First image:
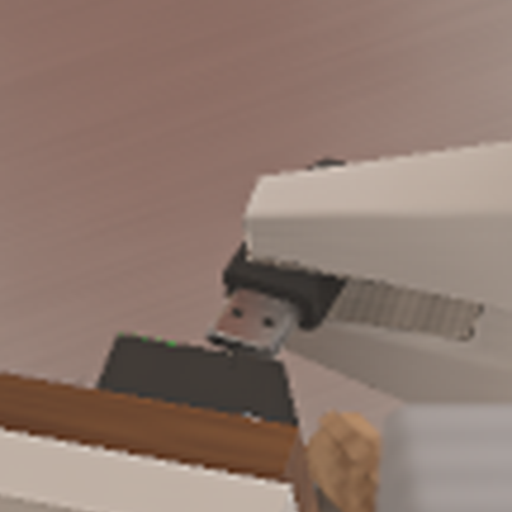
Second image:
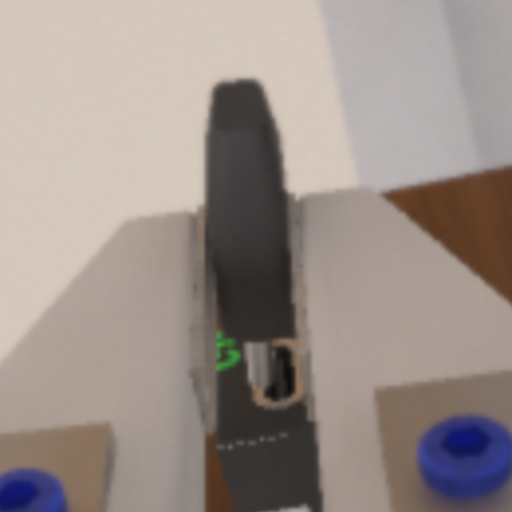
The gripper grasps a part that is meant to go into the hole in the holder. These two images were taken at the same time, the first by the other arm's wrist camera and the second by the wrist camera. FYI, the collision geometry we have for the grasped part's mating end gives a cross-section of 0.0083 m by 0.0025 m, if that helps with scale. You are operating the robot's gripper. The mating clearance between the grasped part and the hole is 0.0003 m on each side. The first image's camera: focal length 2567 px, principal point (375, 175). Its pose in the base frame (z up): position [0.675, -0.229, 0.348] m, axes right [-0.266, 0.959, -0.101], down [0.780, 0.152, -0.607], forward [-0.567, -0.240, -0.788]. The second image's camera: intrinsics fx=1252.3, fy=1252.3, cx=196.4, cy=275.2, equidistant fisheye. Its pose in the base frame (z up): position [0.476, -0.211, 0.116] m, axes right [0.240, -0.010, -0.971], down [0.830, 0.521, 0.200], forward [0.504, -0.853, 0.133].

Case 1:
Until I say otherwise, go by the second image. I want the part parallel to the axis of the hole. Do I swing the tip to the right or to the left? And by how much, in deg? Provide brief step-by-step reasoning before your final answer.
Tip at (261, 357)
20 mm back along its center line: (245, 179)
If it were straight, that would be at (210, 165)
The difference has a component of 30.2 px to the right
At about 12.19 px/mm, that's 30.2 / 12.19 = 2.5 mm
Its back end leans asin(2.5 / 20) = 7° that way, so its tip points to the left
Answer: right, 7°

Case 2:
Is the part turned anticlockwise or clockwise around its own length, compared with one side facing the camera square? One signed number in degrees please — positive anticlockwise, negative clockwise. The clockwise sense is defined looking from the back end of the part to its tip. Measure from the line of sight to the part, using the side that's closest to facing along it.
-1

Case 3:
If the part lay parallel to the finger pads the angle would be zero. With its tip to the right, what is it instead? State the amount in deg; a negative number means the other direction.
-4

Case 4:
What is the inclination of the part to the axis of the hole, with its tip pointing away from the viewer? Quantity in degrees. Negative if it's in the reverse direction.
10

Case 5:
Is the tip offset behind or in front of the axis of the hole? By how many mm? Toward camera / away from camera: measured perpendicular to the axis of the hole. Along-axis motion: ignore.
in front, 2.1 mm

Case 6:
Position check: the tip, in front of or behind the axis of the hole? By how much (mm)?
in front, 2.1 mm
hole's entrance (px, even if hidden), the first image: (210, 377)
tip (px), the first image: (239, 347)
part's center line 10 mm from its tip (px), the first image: (281, 282)
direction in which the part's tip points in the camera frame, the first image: [-0.42, 0.65, -0.63]
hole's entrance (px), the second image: (278, 372)
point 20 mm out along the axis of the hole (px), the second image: (230, 188)
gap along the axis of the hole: 3.6 mm
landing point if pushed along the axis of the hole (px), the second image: (269, 388)
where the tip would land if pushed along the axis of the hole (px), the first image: (228, 376)
